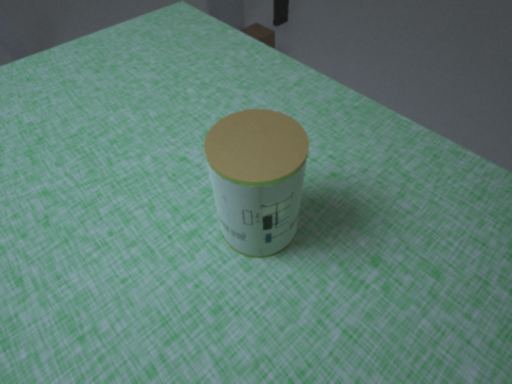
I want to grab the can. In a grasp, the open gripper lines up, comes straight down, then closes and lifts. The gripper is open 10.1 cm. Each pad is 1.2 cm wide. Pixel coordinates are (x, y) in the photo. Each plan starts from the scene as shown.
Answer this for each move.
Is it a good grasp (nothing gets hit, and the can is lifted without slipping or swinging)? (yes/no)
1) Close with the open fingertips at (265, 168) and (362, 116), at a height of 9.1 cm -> no
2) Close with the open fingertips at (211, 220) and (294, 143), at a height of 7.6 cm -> yes
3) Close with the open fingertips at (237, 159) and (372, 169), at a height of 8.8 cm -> no
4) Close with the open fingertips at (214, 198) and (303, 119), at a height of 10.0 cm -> yes
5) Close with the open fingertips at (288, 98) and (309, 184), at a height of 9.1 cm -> no
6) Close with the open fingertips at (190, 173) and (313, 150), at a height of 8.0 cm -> yes
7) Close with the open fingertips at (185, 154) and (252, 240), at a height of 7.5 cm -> no
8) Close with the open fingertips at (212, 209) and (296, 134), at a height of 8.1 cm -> yes
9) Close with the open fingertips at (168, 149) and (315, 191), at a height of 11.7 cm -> no
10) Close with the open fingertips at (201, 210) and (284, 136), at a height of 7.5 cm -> yes
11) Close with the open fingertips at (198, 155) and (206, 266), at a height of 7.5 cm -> no
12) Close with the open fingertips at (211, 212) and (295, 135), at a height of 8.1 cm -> yes
